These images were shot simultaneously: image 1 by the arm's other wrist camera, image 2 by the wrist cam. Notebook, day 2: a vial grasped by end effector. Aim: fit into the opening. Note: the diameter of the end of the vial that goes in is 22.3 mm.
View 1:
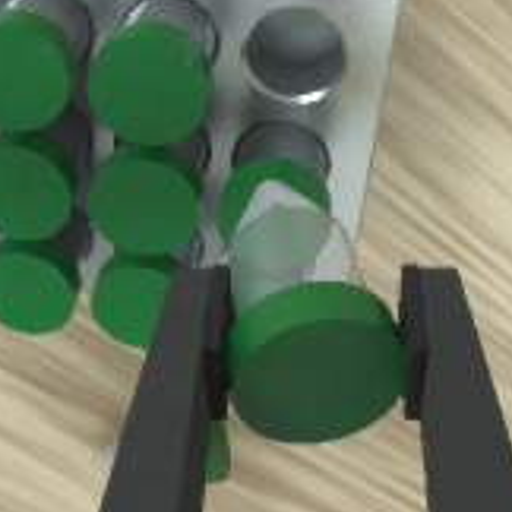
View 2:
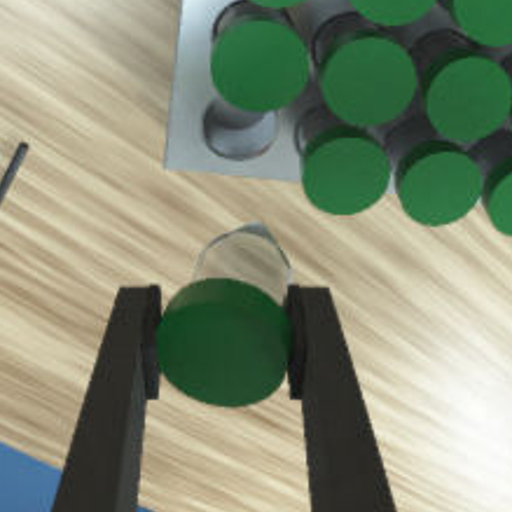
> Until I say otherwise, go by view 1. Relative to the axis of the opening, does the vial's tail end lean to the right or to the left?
Right
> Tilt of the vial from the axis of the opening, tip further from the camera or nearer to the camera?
Nearer
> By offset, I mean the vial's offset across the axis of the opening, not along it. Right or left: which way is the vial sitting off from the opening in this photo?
left
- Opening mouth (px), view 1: (294, 55)
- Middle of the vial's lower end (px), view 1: (270, 192)
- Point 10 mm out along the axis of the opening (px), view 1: (292, 73)
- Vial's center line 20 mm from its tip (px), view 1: (288, 260)
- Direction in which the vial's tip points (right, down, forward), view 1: [-0.19, -0.66, 0.73]
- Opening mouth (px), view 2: (239, 125)
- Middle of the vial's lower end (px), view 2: (257, 230)
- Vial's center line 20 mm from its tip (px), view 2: (244, 275)
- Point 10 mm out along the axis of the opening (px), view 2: (241, 139)
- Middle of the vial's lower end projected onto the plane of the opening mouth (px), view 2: (244, 125)
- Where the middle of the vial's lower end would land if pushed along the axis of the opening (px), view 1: (288, 55)
